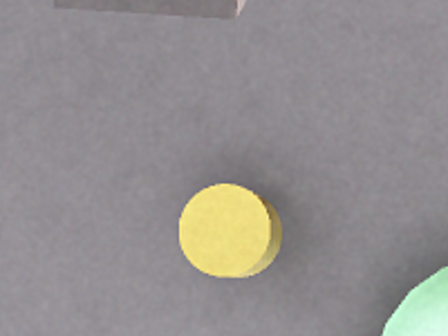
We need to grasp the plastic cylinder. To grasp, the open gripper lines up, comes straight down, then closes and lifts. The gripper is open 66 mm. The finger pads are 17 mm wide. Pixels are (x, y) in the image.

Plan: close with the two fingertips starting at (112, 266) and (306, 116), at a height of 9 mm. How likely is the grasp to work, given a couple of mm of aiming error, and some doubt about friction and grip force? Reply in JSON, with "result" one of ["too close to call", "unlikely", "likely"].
{"result": "too close to call"}
